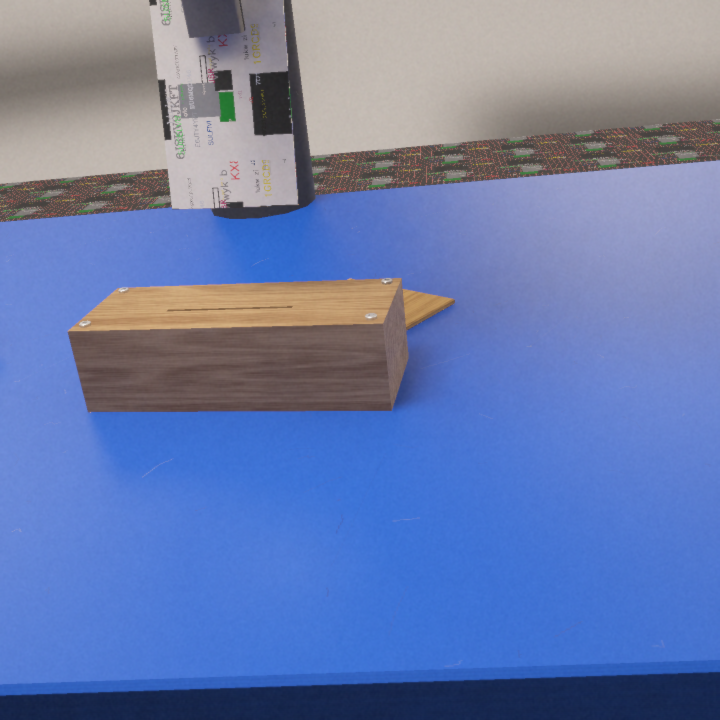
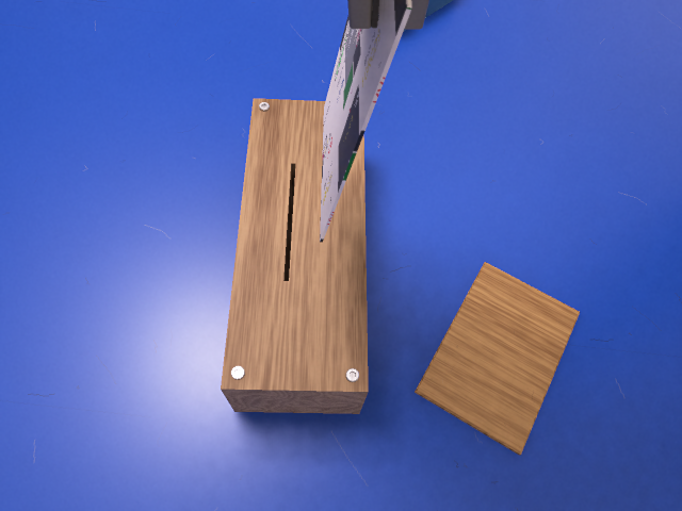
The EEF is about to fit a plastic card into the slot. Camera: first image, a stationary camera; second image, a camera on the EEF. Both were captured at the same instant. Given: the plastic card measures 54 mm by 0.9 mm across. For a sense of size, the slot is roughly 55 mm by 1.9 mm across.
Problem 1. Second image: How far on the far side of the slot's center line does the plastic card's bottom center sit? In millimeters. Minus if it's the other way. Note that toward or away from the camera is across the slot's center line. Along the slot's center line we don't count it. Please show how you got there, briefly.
The second image: bottom at (323, 170), slot at (290, 218)
The first image: bottom at (234, 207), slot at (228, 308)
Let g be the gap along the axis, d the offset away from the second image's camera, and s the offset to the right in the second image
s ≈ 12.3 mm
In the second image it looks 15.3 mm out along the axis: 0.52 g + 0.85 d - 0.05 s = 15.3
In the first image it looks 40.5 mm out along the axis: 0.94 g + 0.11 d + 0.33 s = 40.5
Solving: g = 39.4 mm, d = -5.4 mm
Answer: -5.4
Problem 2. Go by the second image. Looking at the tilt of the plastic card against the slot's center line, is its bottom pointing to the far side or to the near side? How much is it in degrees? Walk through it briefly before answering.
Bottom at (323, 170)
50 mm back along its center line: (358, 55)
If it were straight, that would be at (327, 49)
The difference has a component of 3.6 px to the near side
At about 2.85 px/mm, that's 3.6 / 2.85 = 1.3 mm
Its rear end leans asin(1.3 / 50) = 1° that way, so its bottom points to the far side
Answer: 1° to the far side
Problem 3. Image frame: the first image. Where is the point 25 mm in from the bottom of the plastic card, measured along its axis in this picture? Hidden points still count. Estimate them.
(228, 145)
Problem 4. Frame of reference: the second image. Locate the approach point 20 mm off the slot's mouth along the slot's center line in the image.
(288, 190)
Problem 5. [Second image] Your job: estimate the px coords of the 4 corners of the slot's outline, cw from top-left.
(291, 164), (295, 164), (288, 280), (283, 279)
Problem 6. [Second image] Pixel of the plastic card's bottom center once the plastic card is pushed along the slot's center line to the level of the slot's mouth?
(321, 230)
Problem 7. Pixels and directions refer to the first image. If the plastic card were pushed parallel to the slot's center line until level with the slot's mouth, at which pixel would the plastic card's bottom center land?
(249, 297)
